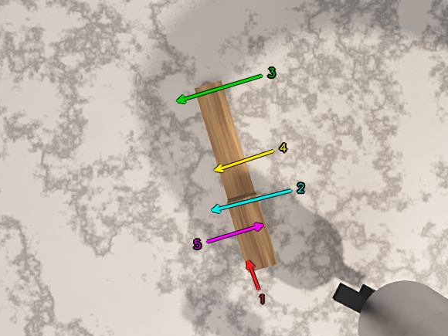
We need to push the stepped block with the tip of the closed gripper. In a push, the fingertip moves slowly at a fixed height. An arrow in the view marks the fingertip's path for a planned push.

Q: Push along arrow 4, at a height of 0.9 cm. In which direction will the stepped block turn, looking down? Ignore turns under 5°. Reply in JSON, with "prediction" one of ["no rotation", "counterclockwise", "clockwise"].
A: {"prediction": "counterclockwise"}
